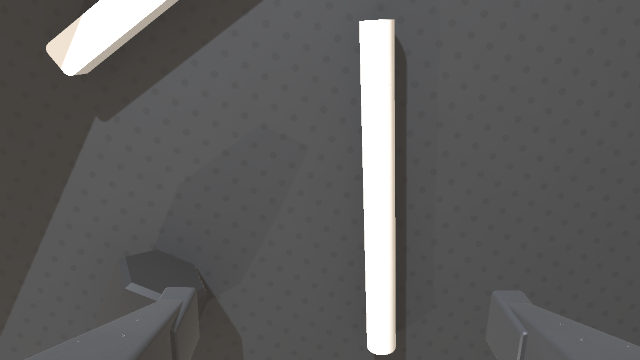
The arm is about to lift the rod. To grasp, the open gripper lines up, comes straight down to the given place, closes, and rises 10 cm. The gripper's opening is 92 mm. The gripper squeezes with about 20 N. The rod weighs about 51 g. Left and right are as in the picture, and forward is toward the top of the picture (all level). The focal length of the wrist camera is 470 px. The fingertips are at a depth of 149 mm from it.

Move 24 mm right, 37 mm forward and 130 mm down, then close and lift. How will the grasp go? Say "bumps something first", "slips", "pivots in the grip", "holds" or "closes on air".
slips

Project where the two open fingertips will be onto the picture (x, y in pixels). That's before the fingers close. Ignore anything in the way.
(292, 127) and (456, 129)

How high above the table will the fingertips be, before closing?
16 mm

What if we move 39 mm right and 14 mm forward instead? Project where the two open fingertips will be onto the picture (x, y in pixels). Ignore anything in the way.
(321, 272) and (617, 275)

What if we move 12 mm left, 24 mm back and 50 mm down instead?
(202, 297) and (414, 299)
